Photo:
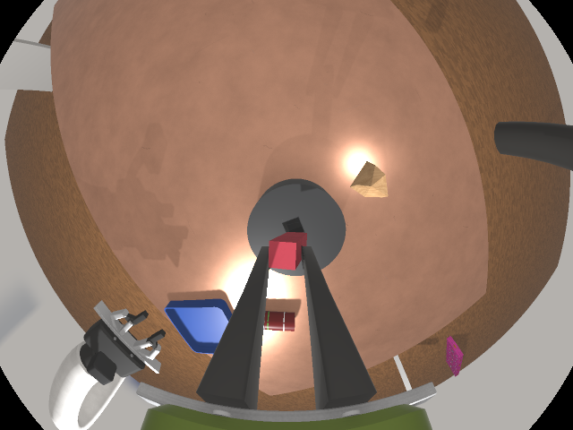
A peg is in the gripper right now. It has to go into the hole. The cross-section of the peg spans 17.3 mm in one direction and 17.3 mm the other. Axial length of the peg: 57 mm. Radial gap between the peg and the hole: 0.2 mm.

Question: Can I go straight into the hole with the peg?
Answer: No. Tilt the peg's tail end 10° right and 16° farther from the camera, pivoting on its leading end. Turn it 22° counterclockwise, as seen from its tail end. Shift the peg 2.9 mm left and 1.1 mm farther from the camera. Then push it straight in.
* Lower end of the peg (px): (297, 241)
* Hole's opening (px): (293, 227)
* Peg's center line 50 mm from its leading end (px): (284, 253)
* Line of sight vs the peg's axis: 13°
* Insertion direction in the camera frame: [0.03, -0.29, 0.96]
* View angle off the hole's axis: 21°
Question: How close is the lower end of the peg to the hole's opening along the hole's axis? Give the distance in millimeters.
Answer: Can't tell exactly at this size: probably 22 to 44 mm. A closer look would settle it.
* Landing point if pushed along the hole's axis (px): (296, 226)
